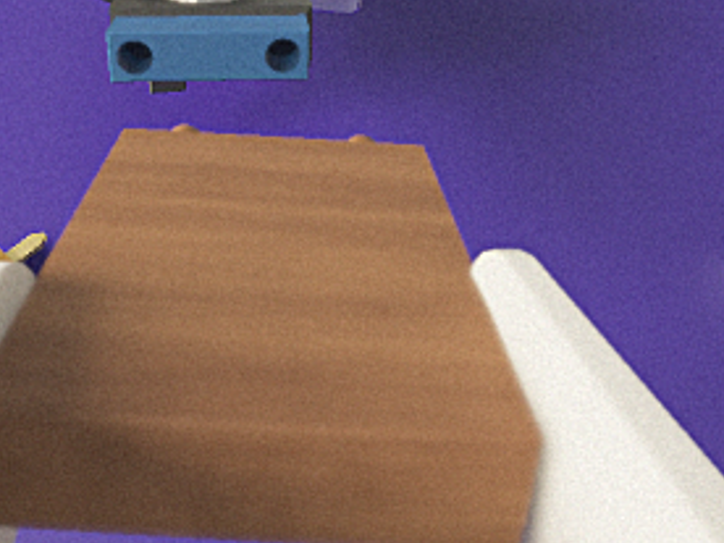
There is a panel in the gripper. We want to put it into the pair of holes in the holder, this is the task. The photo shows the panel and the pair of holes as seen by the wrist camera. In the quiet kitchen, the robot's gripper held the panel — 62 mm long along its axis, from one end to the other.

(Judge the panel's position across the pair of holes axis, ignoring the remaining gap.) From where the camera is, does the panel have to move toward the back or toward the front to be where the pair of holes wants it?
front
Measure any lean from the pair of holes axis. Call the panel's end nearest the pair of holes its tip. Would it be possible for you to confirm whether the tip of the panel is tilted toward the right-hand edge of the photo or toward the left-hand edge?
It is tilted toward the right-hand edge.
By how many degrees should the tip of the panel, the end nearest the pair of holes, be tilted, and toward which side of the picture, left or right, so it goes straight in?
3° to the left
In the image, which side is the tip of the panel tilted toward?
Right
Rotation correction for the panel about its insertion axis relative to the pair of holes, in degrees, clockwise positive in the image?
-3
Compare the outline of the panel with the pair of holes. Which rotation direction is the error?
Clockwise
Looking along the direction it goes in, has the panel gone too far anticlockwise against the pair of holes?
No
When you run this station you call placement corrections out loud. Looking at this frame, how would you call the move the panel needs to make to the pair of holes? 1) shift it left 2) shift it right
1
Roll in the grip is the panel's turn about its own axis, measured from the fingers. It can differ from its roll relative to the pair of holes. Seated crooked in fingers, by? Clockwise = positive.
+3°
